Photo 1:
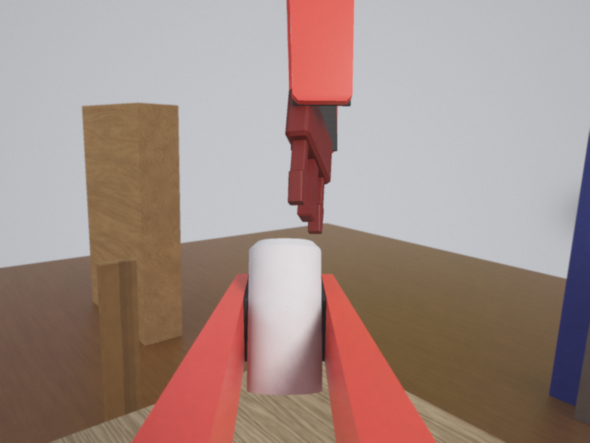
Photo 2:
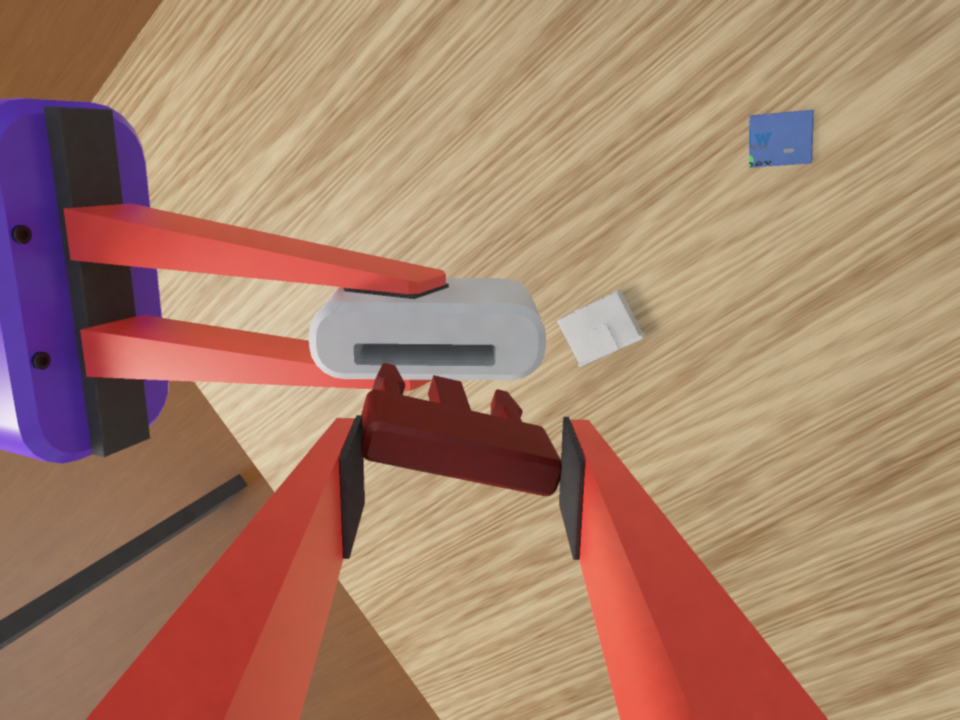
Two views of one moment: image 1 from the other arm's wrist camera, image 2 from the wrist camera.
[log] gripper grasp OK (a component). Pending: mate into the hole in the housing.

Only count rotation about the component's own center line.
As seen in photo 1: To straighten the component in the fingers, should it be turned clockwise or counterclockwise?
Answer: Clockwise
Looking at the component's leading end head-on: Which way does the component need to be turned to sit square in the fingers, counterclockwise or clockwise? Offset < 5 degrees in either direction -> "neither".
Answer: Clockwise
